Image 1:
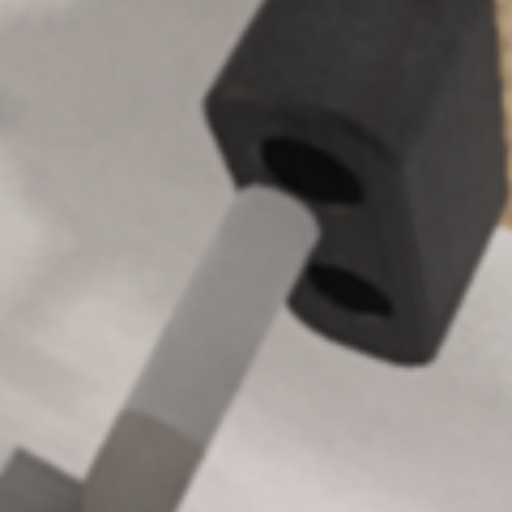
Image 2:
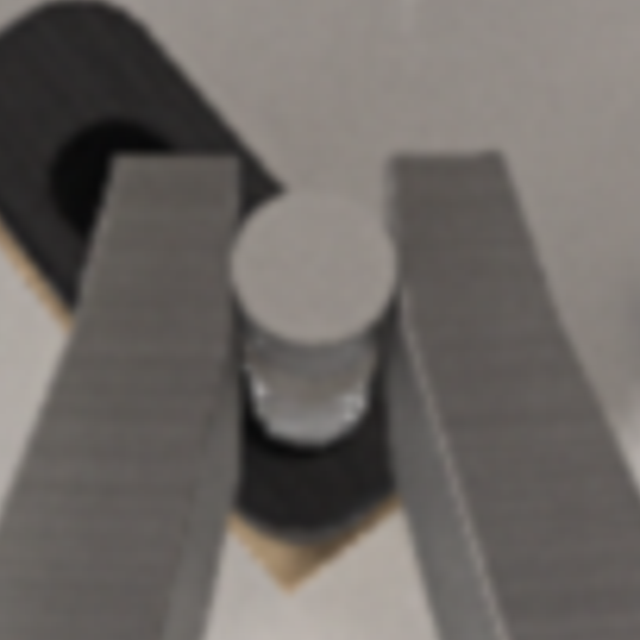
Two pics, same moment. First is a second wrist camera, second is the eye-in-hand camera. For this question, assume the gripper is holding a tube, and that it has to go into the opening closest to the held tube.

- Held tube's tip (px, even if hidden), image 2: [309, 392]
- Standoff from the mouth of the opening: 7 mm
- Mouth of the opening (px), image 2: [295, 393]
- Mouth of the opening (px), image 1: [309, 174]
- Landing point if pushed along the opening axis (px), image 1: [303, 166]
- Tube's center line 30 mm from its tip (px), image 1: [167, 423]
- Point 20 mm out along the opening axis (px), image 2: [295, 365]
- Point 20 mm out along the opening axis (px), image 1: [239, 306]
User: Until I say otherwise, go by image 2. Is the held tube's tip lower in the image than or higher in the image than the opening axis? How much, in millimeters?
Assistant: Lower, 1 mm
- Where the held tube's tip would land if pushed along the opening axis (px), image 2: [308, 401]
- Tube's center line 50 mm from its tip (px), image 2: [312, 301]
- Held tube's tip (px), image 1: [279, 210]
